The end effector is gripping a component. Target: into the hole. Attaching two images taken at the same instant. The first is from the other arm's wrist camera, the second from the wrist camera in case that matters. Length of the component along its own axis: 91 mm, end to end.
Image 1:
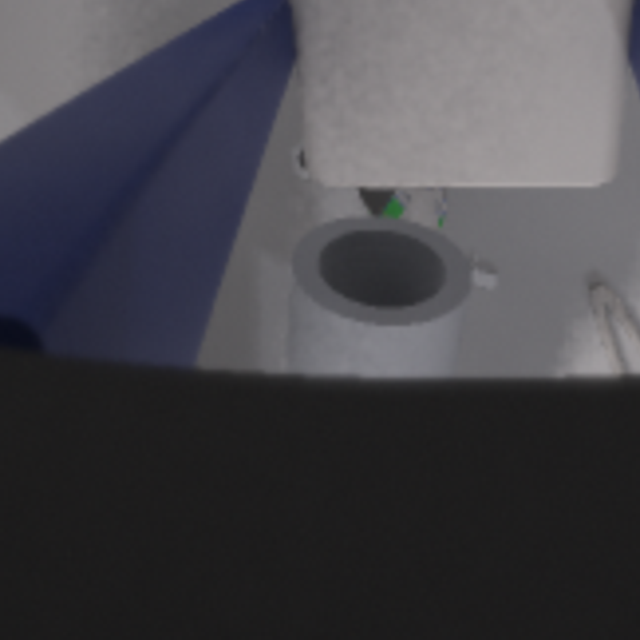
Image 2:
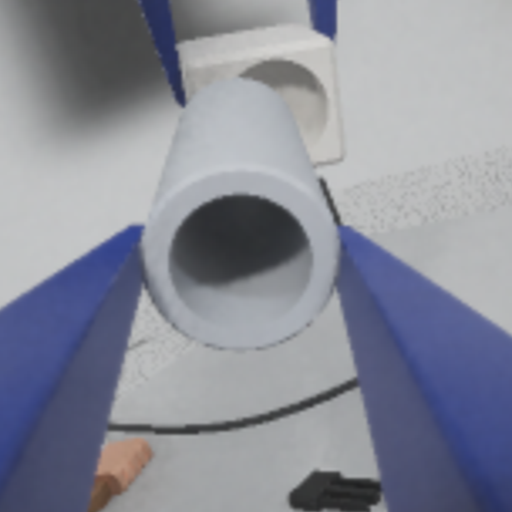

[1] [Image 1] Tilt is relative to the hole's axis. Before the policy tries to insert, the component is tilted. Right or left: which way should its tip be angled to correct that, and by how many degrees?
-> Left, 8 degrees
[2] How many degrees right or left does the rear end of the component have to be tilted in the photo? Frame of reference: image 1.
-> 8° right.
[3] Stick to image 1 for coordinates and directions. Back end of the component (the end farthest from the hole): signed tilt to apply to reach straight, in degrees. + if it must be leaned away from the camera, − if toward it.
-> 3°
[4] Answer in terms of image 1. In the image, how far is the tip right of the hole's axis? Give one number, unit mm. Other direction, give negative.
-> -16
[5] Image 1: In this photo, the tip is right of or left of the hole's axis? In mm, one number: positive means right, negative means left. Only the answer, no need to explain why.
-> -16
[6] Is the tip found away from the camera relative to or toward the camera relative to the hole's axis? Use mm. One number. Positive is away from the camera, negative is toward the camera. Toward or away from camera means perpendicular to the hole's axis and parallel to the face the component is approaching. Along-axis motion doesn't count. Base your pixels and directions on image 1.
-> -2
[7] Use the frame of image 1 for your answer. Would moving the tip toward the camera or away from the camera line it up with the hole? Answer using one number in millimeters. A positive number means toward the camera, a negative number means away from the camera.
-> -2
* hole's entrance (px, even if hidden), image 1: (475, 124)
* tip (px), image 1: (382, 266)
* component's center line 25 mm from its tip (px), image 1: (370, 370)
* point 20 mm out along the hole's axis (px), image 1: (474, 224)
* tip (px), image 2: (236, 137)
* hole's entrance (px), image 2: (276, 112)
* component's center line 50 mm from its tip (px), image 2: (238, 190)
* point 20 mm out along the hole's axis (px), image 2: (290, 128)
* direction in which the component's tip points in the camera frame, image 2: [0.01, -0.35, 0.94]
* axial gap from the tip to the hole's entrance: 28 mm
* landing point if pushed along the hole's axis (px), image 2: (222, 114)
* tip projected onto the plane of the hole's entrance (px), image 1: (374, 131)
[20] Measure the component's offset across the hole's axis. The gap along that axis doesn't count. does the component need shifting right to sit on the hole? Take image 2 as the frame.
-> yes
